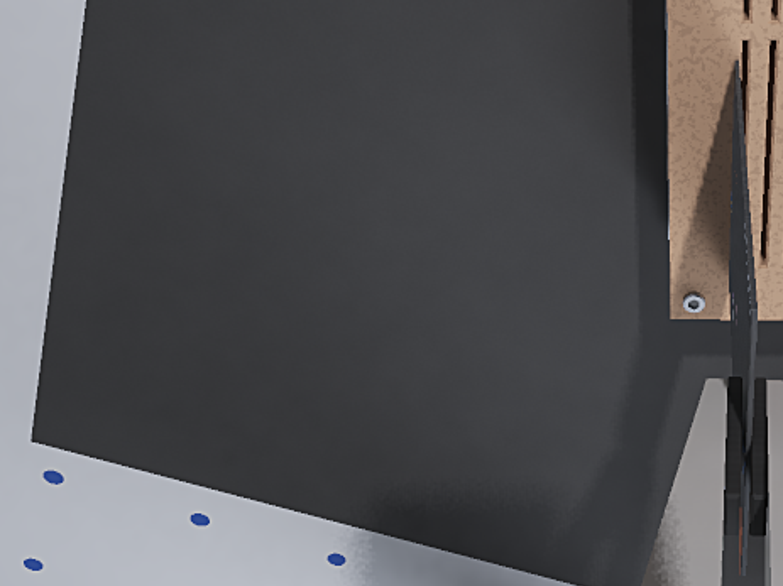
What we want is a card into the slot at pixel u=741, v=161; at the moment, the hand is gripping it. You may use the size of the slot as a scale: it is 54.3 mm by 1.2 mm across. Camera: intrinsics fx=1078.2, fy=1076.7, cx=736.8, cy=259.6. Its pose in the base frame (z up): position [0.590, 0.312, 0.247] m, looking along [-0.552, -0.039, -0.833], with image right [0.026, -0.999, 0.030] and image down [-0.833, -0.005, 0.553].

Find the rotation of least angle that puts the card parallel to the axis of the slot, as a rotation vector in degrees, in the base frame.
[0, 0, 0]
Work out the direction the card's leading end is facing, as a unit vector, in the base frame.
[0.00, 0.00, -1.00]
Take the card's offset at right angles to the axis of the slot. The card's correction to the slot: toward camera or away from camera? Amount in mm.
Toward camera, 3.5 mm.
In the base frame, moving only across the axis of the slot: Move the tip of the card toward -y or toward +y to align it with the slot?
-y
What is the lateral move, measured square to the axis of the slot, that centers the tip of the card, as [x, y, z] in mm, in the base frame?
[3.7, -1.7, 0.0]
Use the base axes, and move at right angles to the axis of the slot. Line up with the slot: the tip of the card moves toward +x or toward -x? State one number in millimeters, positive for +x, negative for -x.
3.7
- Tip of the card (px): (733, 176)
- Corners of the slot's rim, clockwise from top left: (742, 46), (748, 46), (741, 262), (735, 262)
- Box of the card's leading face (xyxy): [728, 66, 738, 274]
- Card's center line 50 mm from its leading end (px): (740, 313)
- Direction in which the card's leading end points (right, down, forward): [-0.03, -0.55, 0.83]
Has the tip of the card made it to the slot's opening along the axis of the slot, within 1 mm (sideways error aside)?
Yes
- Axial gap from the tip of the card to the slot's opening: 0.2 mm
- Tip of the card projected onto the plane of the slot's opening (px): (733, 176)
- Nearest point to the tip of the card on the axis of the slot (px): (741, 161)
